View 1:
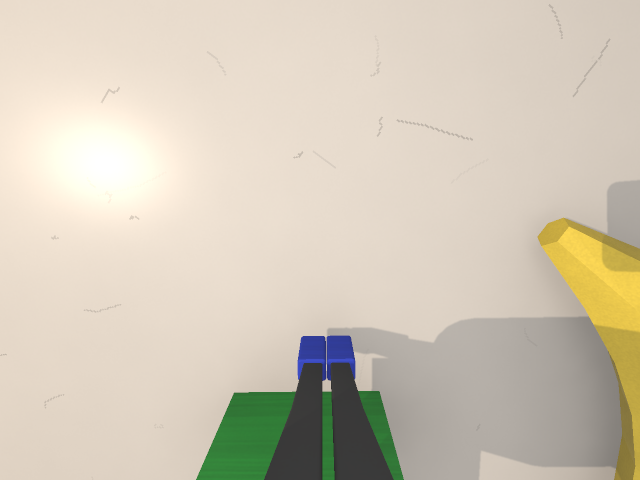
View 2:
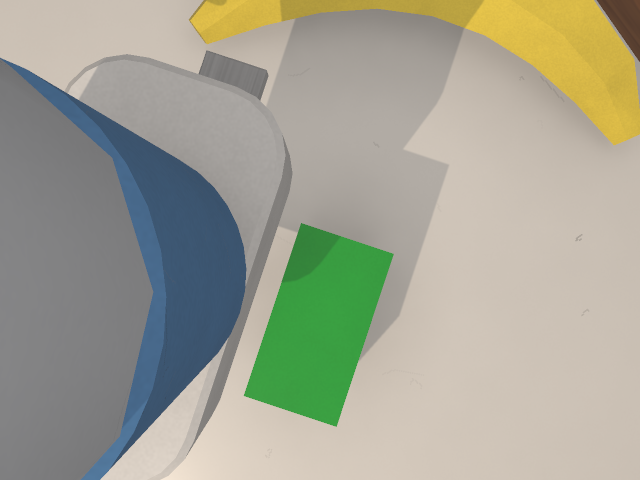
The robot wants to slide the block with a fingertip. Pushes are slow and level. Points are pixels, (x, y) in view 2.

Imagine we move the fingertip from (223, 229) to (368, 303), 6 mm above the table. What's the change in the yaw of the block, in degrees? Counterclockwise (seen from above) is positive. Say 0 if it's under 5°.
-42
